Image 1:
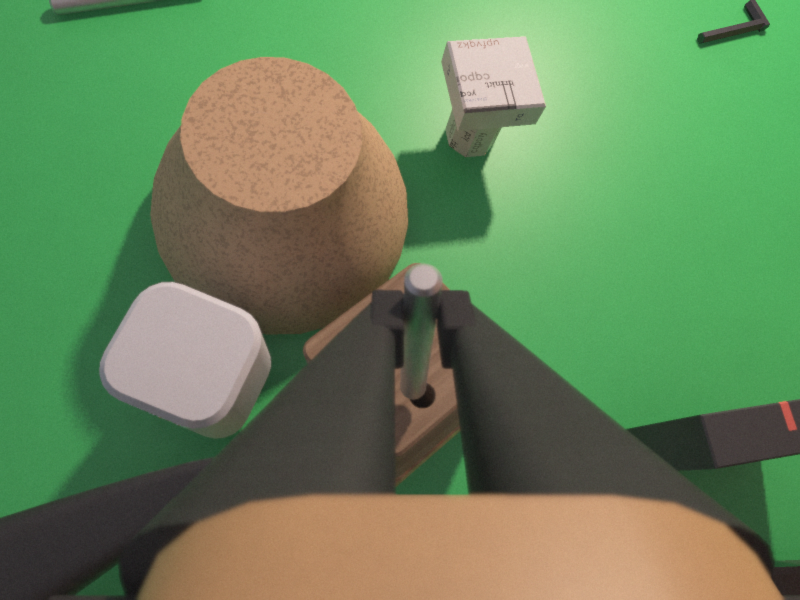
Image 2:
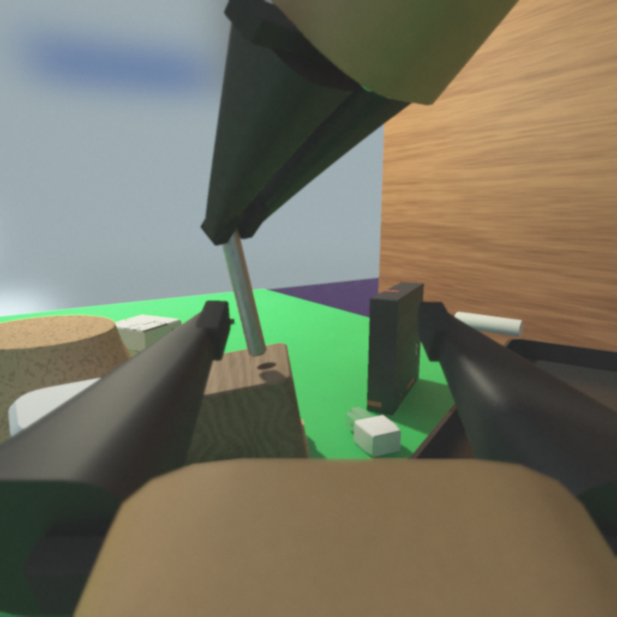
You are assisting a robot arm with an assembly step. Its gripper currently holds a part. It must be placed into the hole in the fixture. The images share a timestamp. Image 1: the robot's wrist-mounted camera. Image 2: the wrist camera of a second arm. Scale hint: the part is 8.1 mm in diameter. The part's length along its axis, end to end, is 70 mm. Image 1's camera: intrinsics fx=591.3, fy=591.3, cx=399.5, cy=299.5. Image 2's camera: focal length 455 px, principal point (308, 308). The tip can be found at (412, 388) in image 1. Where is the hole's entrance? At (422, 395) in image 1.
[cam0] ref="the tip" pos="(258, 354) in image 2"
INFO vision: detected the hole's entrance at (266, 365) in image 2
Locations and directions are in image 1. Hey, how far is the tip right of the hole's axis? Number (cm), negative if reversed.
-0.33
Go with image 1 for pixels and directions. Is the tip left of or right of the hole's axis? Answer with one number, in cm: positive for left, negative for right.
0.33
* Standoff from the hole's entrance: 0.65 cm
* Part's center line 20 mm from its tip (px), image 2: (247, 309)
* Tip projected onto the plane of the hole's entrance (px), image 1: (412, 393)
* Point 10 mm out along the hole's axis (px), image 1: (423, 386)
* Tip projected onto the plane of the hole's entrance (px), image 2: (261, 368)
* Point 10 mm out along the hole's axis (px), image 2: (262, 344)
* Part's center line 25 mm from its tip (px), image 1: (415, 357)
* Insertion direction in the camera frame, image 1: [-0.02, 0.42, 0.91]
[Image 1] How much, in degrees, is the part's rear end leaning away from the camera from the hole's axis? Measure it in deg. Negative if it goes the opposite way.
3
